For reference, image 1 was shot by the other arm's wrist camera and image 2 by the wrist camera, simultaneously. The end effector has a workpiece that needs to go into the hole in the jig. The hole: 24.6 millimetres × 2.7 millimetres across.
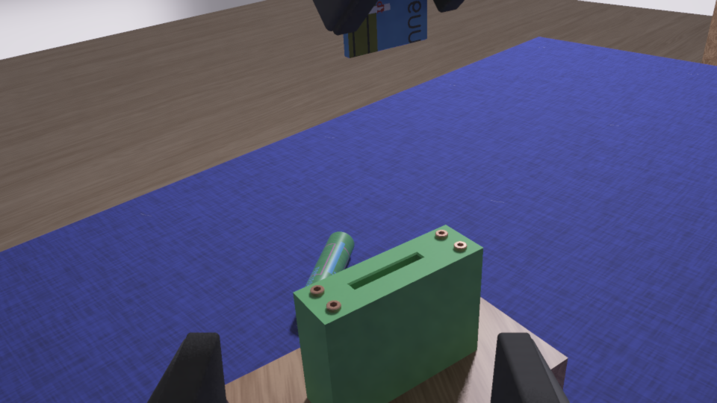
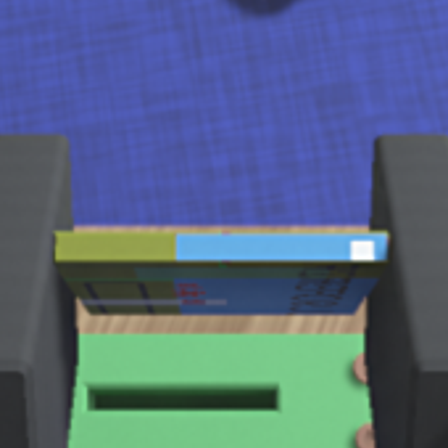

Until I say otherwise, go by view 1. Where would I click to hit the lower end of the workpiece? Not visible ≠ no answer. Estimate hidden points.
[387, 47]
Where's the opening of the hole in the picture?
[386, 270]
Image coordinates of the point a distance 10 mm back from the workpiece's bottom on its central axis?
[385, 6]
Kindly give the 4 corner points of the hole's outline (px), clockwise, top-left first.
[349, 284], [416, 253], [422, 257], [354, 288]
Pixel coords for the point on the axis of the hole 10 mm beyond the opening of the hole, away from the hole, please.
[385, 241]
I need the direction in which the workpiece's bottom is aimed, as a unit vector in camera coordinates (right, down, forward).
[0.05, 0.87, 0.49]
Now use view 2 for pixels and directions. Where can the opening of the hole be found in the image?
[181, 398]
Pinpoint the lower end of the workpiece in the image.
[221, 304]
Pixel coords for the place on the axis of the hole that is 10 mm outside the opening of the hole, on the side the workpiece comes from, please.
[179, 393]
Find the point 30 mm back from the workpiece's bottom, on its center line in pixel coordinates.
[221, 251]
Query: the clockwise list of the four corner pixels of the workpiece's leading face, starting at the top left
[90, 292], [352, 292], [353, 316], [90, 316]
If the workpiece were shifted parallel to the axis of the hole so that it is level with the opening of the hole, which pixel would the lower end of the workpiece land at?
[223, 365]
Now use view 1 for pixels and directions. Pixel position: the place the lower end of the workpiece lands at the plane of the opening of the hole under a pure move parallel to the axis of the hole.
[393, 257]
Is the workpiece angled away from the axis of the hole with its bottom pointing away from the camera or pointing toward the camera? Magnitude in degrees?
0°
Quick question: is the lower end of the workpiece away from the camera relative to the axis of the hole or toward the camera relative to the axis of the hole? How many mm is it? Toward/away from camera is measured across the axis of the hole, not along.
Away, 6.4 mm
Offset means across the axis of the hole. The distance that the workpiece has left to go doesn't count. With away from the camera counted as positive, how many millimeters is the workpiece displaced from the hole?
6.4 mm
